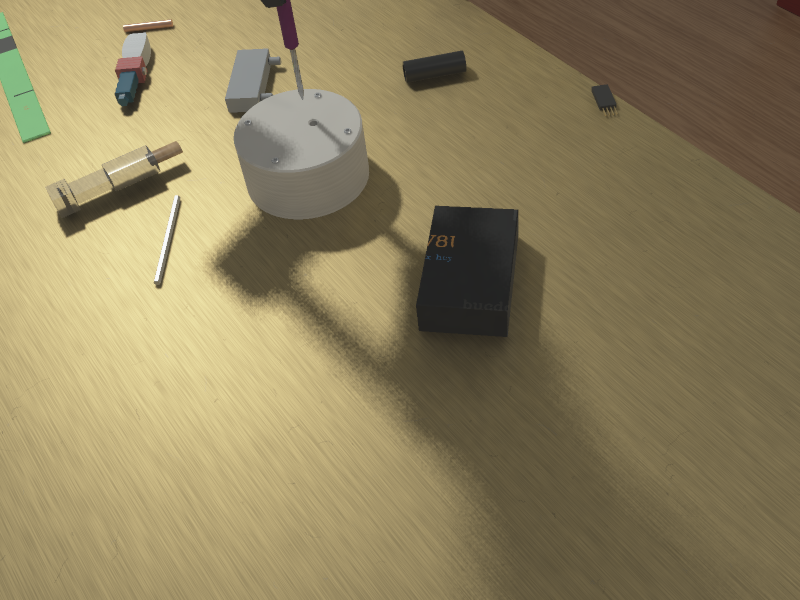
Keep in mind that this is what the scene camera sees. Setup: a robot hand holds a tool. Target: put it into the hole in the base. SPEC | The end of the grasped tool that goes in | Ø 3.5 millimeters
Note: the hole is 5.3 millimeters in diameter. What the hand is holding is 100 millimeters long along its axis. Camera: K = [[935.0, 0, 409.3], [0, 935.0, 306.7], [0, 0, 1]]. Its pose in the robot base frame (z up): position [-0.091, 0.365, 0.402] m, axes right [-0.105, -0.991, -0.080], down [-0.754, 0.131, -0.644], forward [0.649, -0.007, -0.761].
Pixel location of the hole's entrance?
(313, 122)
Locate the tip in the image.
(302, 99)
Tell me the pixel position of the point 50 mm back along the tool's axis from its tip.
(288, 29)
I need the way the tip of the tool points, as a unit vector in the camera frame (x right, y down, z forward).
[0.08, 0.65, 0.76]
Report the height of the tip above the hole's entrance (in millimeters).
10 mm
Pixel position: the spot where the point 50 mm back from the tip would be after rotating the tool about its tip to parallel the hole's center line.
(288, 29)
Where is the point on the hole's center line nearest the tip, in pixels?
(310, 110)
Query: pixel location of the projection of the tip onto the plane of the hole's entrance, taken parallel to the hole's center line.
(305, 112)
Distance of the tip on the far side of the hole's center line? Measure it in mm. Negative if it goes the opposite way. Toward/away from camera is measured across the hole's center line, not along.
12
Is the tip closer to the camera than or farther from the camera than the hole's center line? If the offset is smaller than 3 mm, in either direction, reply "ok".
Farther
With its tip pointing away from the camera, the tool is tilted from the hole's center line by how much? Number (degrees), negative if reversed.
0
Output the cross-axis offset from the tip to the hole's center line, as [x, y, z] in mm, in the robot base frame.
[-11.2, -4.7, 0.0]
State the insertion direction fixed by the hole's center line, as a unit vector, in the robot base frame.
[0.00, 0.00, -1.00]
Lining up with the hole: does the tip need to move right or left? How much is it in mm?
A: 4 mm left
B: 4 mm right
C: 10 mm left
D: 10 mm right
B
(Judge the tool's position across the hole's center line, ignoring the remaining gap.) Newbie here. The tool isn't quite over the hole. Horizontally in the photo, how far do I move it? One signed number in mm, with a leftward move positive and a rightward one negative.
-4 mm
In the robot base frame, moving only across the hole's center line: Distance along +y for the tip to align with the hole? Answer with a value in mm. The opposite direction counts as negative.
-5
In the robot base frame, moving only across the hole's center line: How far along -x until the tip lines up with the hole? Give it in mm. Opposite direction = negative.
11
